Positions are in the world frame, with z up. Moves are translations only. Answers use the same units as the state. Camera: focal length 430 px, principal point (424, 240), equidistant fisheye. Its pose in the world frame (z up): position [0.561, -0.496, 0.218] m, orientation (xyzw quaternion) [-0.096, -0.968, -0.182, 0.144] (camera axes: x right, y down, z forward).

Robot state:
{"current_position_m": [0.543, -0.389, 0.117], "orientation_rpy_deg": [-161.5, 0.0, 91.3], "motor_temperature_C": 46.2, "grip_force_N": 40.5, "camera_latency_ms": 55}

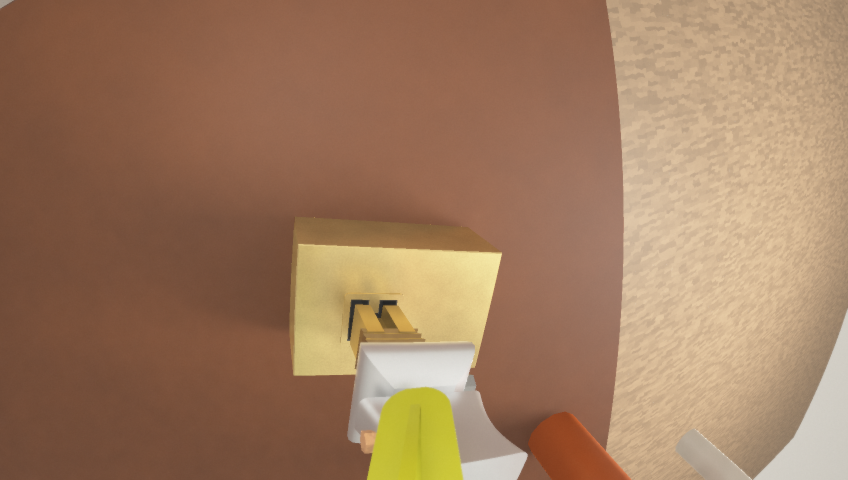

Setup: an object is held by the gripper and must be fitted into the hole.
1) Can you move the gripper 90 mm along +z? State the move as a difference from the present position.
[0.000, 0.000, 0.090]
